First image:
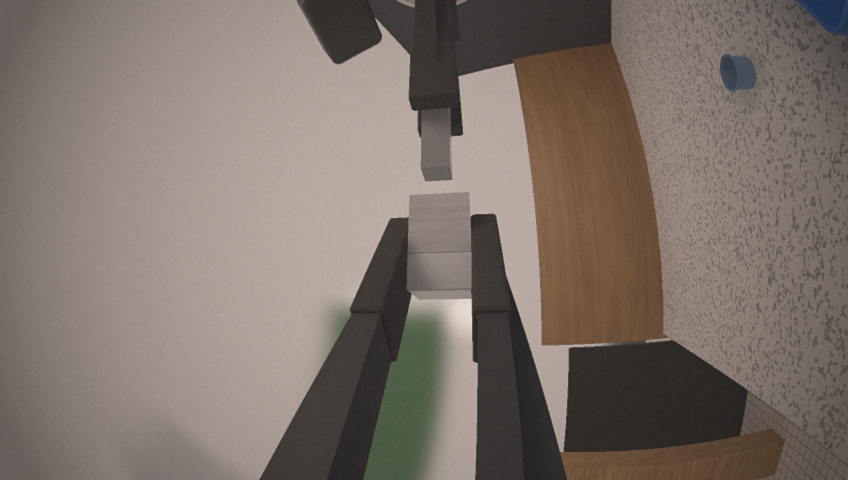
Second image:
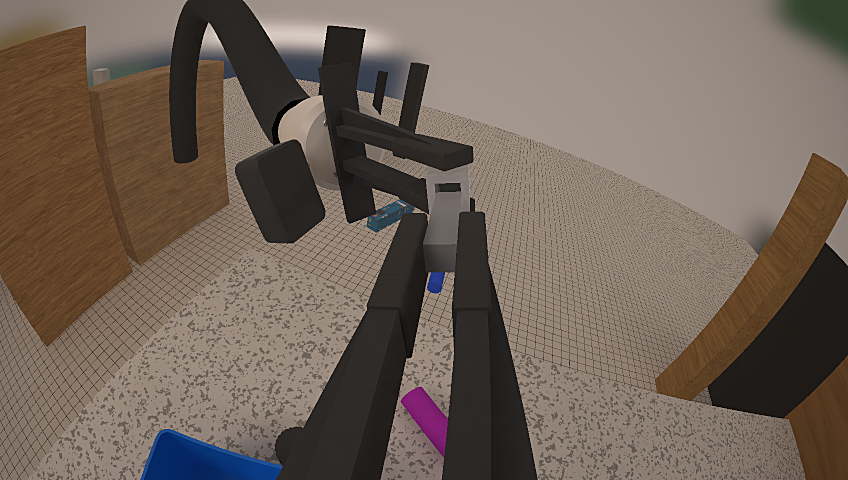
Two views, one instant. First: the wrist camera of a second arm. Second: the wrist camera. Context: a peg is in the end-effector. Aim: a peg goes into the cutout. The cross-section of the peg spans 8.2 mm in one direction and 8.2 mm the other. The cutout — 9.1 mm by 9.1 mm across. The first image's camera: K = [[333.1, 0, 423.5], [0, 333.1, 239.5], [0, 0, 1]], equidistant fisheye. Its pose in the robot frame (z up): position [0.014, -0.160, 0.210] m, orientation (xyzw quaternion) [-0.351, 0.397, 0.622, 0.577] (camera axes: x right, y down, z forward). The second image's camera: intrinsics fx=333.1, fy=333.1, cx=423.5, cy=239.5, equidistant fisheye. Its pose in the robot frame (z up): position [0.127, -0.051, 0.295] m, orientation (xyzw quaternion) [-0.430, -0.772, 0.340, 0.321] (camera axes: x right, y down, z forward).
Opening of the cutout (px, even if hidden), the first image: (442, 205)
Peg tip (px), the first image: (437, 174)
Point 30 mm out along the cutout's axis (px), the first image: (441, 117)
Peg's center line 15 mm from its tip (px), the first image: (436, 131)
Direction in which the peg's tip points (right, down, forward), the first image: [-0.01, 0.95, -0.30]
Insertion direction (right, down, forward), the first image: [-0.01, 0.95, -0.31]
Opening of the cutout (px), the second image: (448, 195)
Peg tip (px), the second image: (449, 203)
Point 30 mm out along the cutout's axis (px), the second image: (441, 238)
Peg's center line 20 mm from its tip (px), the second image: (445, 234)
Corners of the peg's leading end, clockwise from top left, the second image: (436, 192), (462, 191), (463, 214), (438, 215)
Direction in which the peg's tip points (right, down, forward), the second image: [0.13, -0.51, 0.85]
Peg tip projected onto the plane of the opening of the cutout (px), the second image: (451, 191)
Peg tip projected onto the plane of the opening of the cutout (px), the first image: (437, 207)
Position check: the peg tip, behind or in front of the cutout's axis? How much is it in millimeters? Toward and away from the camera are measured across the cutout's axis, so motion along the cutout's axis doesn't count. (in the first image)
Behind, 1.4 mm
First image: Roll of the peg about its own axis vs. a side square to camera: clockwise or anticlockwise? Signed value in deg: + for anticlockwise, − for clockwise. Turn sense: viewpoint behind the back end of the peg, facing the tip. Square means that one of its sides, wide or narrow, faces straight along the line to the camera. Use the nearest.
-7
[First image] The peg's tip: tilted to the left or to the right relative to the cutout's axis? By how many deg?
0 deg
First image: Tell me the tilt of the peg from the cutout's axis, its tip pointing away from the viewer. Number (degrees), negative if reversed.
1
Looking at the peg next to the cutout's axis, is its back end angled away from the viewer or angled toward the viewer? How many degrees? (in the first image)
Toward, 1 deg
